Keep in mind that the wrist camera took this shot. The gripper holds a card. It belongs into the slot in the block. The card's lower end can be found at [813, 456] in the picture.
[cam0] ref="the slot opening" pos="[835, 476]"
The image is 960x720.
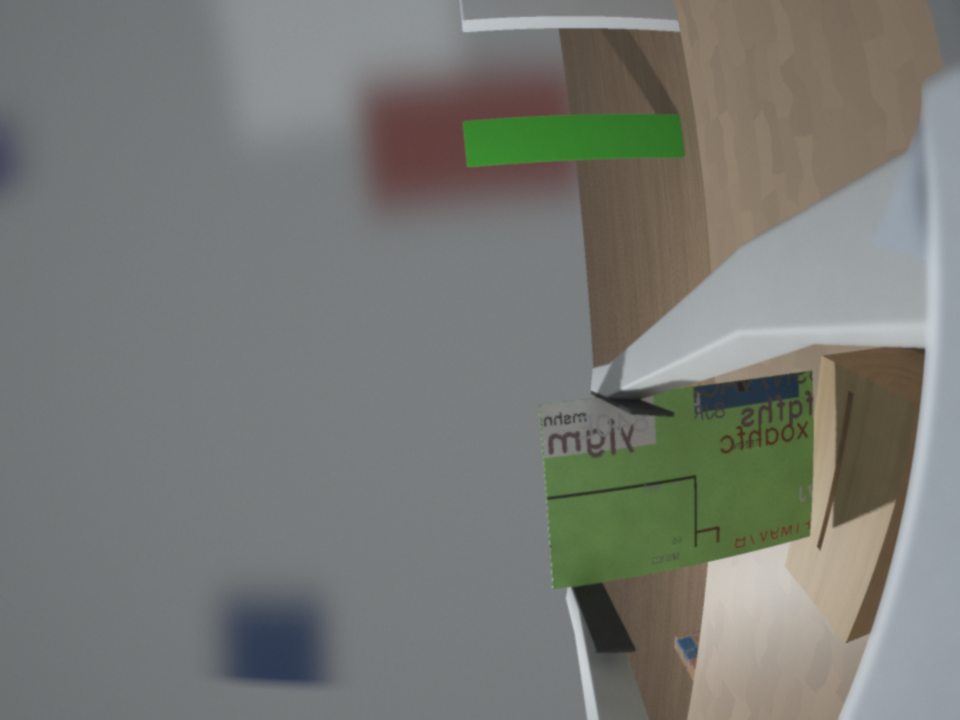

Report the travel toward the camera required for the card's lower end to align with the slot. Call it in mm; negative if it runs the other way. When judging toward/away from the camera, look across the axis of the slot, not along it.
4.5
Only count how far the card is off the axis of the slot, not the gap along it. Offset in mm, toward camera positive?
-4.5 mm
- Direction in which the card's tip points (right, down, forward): [1.00, -0.10, 0.02]
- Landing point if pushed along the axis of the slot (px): [823, 453]
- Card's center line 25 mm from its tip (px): [747, 469]
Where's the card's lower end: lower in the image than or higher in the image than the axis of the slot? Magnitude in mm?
Higher, 8.0 mm
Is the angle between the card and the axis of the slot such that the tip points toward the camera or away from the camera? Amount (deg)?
0.0°
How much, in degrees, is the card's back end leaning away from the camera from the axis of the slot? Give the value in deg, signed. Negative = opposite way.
0.0
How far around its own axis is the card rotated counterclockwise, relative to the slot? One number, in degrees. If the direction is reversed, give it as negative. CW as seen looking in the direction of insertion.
14.8
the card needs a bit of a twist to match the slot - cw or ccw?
cw
